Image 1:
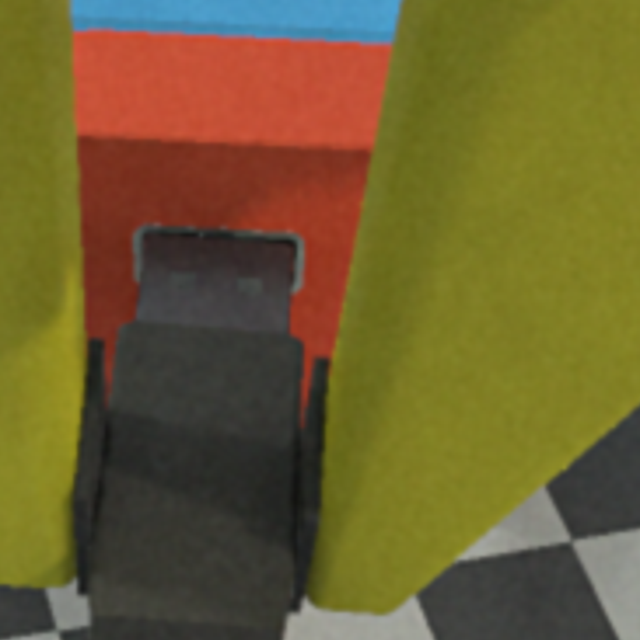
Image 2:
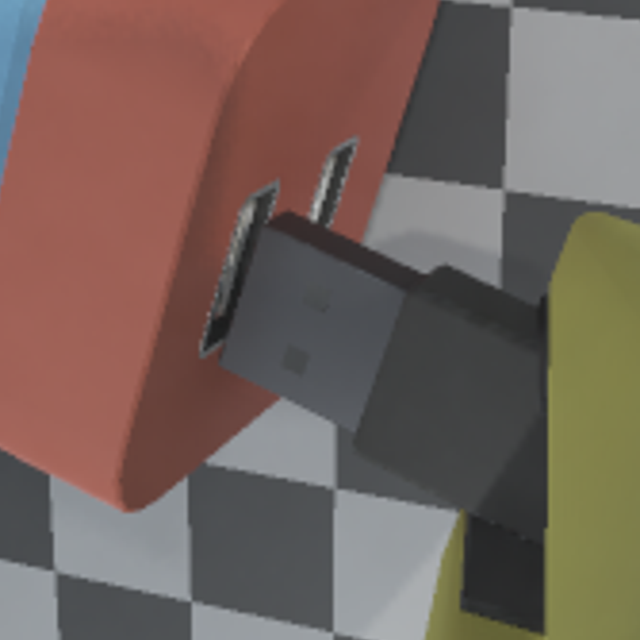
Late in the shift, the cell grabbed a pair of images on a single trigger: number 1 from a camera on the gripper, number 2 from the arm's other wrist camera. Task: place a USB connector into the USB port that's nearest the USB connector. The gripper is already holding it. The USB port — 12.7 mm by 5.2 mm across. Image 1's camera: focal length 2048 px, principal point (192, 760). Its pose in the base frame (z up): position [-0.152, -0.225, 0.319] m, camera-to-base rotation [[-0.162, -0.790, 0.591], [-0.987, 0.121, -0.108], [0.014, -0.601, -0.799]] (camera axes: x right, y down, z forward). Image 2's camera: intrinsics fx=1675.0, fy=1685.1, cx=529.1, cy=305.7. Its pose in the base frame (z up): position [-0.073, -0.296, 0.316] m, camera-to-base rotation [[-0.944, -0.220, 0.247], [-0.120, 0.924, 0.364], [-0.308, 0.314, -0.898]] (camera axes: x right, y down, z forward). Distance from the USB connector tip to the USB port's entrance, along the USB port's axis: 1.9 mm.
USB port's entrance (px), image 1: (218, 260)
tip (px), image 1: (218, 259)
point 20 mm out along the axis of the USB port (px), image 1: (204, 429)
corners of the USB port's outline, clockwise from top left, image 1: (141, 230), (297, 238), (294, 288), (141, 280)
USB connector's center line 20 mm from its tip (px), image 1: (203, 431)
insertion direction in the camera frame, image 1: [0.06, -0.80, 0.60]
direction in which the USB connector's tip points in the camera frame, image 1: [0.06, -0.80, 0.60]
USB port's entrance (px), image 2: (239, 269)
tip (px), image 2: (251, 287)
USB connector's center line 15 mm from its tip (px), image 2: (431, 374)
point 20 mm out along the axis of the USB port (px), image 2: (476, 384)
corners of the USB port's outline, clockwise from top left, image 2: (245, 203), (277, 185), (233, 330), (201, 353)
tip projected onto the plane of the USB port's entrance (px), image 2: (228, 276)
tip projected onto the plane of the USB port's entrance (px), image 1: (219, 243)
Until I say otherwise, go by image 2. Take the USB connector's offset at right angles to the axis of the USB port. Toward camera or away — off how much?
1.5 mm toward the camera.
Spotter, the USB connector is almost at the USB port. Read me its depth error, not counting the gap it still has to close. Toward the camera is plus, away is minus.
+1.5 mm
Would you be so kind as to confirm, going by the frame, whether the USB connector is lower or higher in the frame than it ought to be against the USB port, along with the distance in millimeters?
Lower, 0.8 mm
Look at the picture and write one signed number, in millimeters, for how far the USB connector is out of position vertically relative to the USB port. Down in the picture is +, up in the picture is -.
+0.8 mm
